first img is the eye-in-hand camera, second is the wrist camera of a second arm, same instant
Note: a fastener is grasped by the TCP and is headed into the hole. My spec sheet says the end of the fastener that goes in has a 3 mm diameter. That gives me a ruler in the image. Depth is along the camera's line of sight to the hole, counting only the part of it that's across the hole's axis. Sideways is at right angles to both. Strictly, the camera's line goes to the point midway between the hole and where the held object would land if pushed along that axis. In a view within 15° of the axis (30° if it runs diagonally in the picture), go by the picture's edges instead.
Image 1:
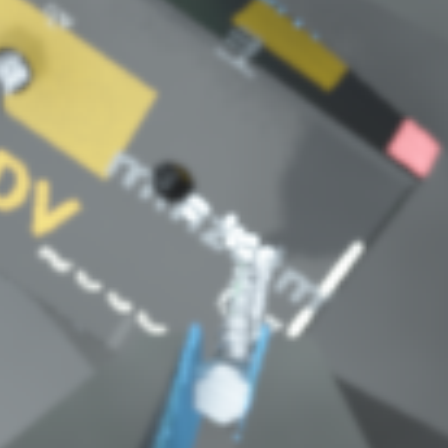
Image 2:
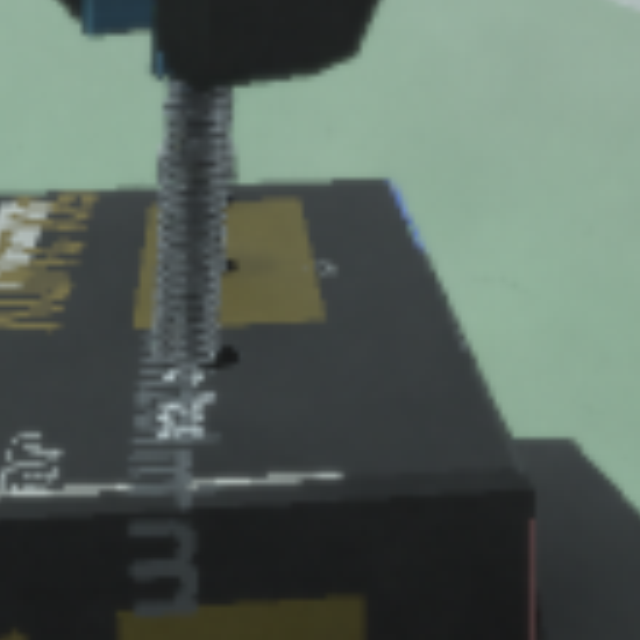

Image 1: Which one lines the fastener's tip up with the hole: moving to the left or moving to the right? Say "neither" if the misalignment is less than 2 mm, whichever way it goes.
Left

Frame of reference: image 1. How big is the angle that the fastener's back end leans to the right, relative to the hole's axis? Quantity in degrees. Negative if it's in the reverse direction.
9

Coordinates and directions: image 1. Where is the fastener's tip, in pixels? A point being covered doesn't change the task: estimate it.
[253, 272]

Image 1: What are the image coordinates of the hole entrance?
[172, 183]

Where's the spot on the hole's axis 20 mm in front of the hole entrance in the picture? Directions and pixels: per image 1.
[77, 283]

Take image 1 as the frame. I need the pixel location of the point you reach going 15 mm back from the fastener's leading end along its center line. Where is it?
[232, 359]

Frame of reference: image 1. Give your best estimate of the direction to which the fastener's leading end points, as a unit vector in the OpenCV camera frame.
[0.02, -0.47, 0.88]

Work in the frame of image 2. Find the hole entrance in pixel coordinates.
[201, 357]

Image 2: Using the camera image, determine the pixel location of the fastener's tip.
[183, 354]

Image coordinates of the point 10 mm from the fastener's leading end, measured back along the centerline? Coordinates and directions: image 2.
[196, 149]

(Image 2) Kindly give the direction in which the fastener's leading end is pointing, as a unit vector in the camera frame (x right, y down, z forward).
[-0.11, 0.88, 0.46]

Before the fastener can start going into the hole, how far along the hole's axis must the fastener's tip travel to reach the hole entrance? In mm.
3.7 mm

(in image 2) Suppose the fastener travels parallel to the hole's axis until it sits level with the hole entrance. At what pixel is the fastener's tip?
[188, 431]

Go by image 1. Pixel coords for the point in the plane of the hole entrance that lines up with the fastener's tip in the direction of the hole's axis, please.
[265, 254]
